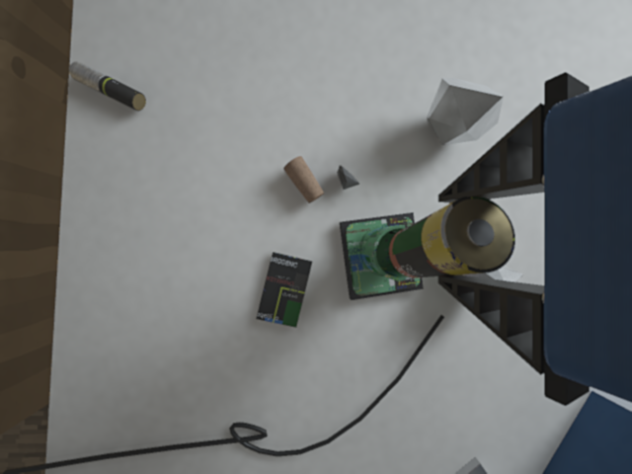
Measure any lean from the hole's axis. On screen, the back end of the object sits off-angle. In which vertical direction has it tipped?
Up
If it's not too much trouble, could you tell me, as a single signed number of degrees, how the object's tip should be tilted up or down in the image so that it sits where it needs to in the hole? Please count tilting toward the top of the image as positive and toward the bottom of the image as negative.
+10.7°
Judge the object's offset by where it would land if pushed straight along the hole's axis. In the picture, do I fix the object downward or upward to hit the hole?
Fix it downward in the picture.
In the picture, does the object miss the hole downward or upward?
It misses upward in the picture.
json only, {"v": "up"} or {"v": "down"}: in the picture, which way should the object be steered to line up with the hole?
{"v": "down"}
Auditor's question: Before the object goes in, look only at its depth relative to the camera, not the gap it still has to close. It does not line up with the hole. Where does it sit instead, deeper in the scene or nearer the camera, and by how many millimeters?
Deeper in the scene, 4 mm
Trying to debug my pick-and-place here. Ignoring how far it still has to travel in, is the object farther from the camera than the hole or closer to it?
Farther
